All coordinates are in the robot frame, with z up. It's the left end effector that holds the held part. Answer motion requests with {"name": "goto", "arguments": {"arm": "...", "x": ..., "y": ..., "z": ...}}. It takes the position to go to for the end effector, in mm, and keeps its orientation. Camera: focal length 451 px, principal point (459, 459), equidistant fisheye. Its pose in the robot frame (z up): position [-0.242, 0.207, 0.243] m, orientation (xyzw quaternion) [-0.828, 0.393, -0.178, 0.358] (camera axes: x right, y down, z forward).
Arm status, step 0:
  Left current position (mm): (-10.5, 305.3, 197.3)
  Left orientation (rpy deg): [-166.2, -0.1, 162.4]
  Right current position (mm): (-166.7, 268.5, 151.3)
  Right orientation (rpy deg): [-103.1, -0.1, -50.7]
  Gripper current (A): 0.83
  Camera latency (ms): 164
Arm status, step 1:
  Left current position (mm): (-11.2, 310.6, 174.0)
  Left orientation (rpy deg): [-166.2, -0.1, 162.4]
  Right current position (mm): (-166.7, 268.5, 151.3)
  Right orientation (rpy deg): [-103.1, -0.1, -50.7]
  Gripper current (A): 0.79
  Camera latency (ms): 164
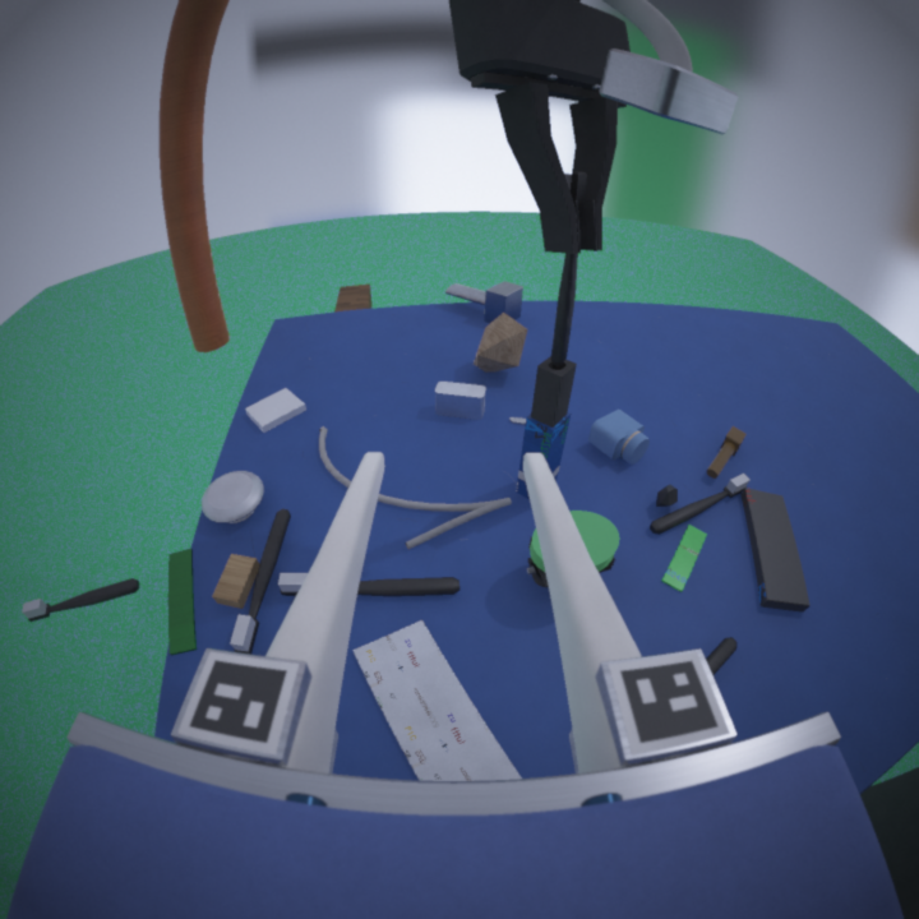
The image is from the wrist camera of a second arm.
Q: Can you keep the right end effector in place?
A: {"name": "goto", "arguments": {"arm": "right", "x": -166.7, "y": 268.5, "z": 151.3}}
